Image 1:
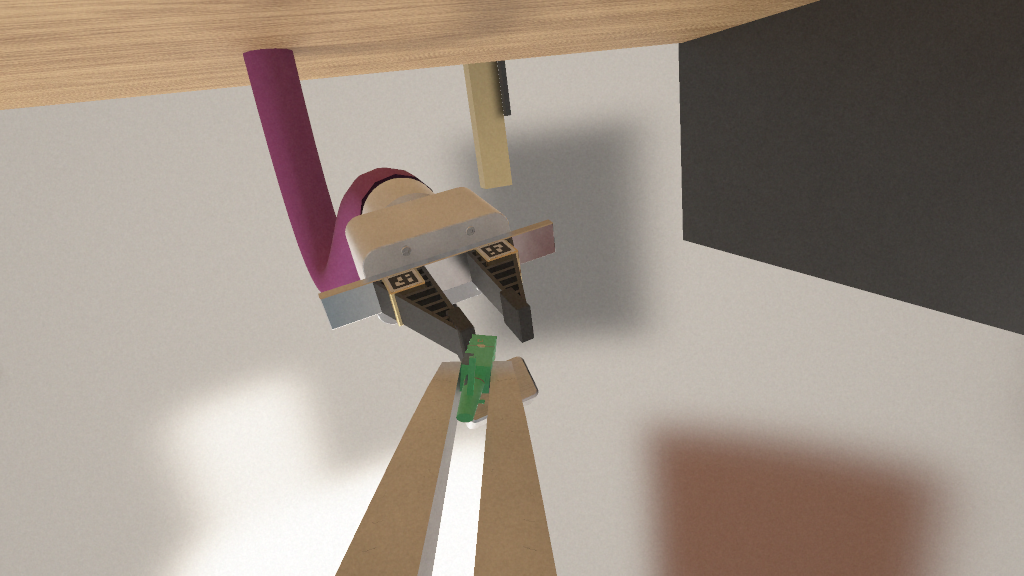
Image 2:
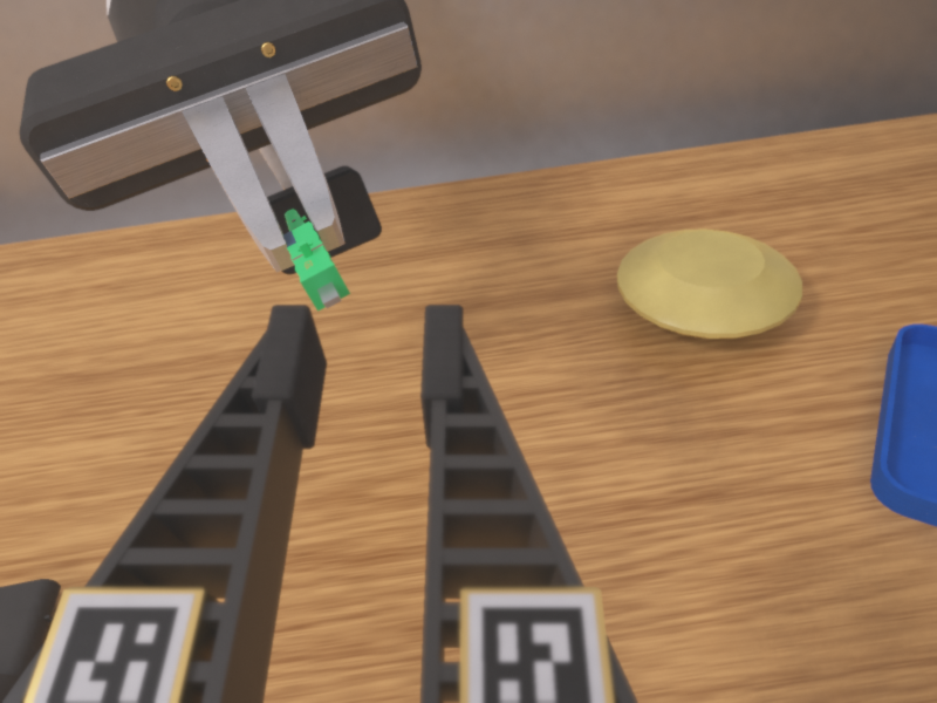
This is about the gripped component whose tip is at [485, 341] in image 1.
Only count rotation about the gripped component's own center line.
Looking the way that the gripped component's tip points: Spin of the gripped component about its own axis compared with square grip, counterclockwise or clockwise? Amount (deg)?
5 deg clockwise
